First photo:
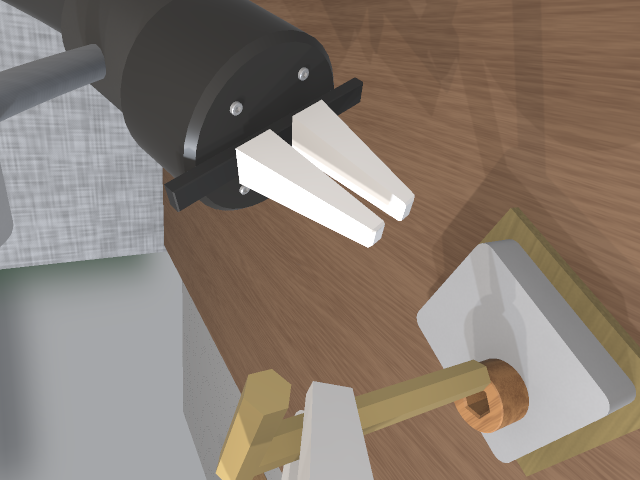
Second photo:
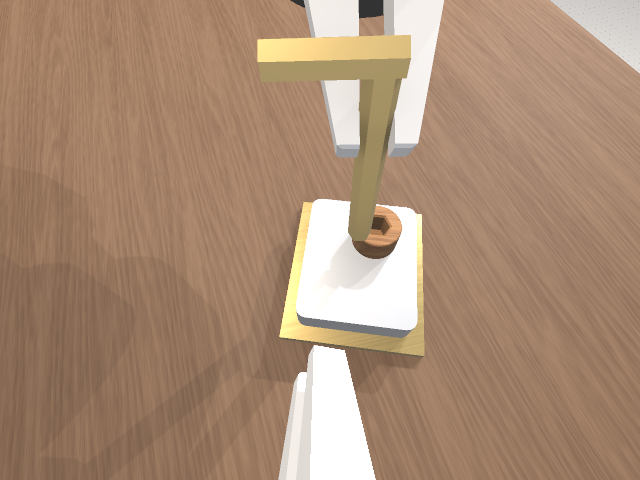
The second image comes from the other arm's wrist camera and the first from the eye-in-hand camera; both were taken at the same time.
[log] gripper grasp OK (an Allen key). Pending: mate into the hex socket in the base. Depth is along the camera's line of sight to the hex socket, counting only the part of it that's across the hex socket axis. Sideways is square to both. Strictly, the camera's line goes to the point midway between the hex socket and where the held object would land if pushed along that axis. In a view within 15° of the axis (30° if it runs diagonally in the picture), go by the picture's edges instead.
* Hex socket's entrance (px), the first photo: (475, 399)
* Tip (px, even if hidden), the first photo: (479, 374)
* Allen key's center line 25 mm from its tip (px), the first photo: (420, 394)
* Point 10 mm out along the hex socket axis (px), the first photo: (452, 408)
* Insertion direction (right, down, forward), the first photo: [0.87, -0.10, 0.49]
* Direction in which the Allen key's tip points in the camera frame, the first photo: [0.86, -0.08, 0.51]
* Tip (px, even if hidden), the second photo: (359, 232)
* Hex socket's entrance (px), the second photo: (378, 225)
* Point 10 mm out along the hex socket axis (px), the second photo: (382, 212)
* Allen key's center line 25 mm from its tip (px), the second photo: (363, 199)
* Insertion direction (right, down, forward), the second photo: [0.00, 0.48, 0.88]
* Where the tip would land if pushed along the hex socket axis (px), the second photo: (358, 233)
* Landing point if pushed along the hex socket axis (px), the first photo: (480, 374)
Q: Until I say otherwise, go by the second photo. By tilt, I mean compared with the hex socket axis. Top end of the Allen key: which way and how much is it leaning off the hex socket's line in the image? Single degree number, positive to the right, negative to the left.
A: -1.8°
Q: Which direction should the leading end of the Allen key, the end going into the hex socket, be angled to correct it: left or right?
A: left
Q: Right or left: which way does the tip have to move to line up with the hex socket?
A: Right
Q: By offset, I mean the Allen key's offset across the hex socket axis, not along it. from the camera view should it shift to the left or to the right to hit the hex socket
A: to the right
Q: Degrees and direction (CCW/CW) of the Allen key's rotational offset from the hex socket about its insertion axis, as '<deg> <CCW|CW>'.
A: 7.0 CCW
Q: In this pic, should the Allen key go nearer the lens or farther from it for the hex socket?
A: Farther
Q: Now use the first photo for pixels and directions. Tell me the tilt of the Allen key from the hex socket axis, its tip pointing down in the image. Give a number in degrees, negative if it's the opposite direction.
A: 0.5
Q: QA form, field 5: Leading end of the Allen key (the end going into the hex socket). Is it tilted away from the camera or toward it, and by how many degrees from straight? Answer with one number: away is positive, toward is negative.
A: 1.8°
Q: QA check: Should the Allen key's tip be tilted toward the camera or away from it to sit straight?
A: The tip should be tilted 1.8° toward the camera.
